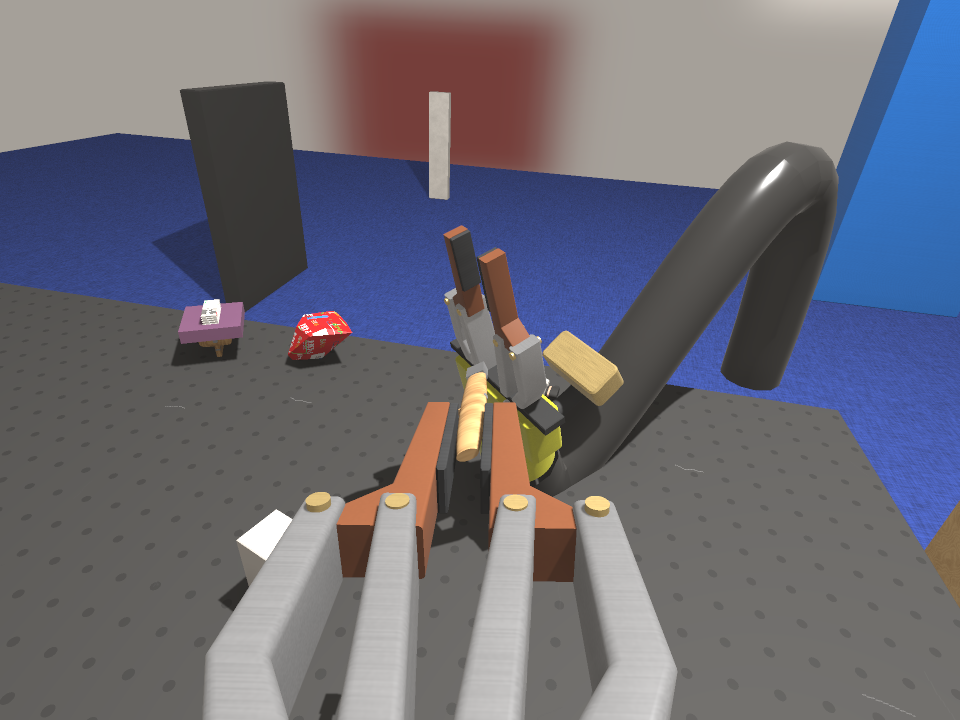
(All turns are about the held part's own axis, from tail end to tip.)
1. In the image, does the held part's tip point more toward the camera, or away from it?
Away
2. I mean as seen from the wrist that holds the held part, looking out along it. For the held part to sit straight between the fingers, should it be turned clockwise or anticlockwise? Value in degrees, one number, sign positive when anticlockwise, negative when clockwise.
-25.2
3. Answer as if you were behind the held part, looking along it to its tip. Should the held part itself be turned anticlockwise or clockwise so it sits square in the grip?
Clockwise
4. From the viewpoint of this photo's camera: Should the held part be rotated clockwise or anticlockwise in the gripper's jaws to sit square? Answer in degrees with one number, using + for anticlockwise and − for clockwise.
-25.2
